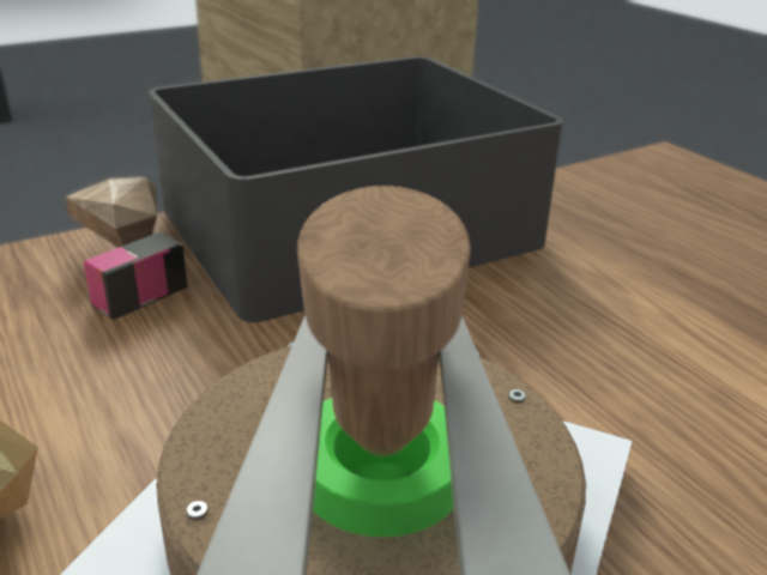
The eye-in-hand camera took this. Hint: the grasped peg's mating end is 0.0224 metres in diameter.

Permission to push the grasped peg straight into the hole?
Not yet. Swing the grasped peg's top 19 deg away from the camera, pivoting on its tip. Then guide it straight in.
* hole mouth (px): (382,439)
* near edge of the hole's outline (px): (381,474)
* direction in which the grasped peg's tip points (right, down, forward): [0.00, 0.65, 0.76]
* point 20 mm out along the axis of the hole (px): (384,370)
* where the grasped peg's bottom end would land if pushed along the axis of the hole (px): (382,439)
